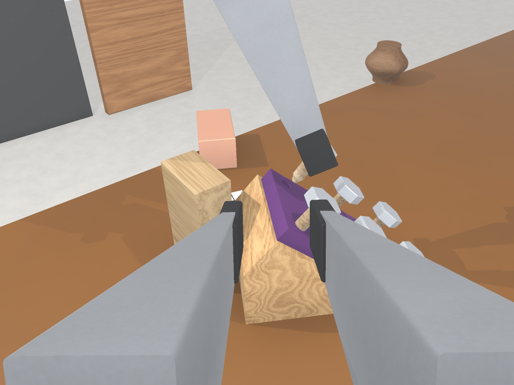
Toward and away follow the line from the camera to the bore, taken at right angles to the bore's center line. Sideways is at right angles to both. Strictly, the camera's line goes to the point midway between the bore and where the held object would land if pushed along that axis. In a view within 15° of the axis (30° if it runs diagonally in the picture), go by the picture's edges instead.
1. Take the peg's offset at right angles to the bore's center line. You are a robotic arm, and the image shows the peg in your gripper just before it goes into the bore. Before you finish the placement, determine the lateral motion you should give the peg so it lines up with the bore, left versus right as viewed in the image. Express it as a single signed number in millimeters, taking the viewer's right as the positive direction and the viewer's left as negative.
-2.6 mm
